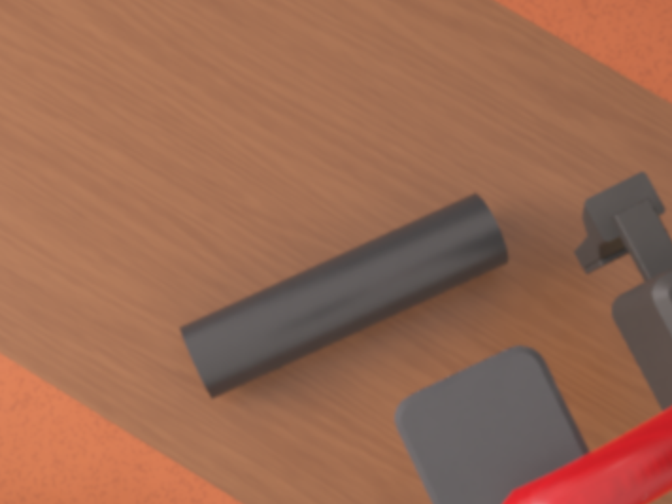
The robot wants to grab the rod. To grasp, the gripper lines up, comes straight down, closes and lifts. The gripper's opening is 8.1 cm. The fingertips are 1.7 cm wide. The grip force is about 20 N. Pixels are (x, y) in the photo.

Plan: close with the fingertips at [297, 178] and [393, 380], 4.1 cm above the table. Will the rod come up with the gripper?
No.
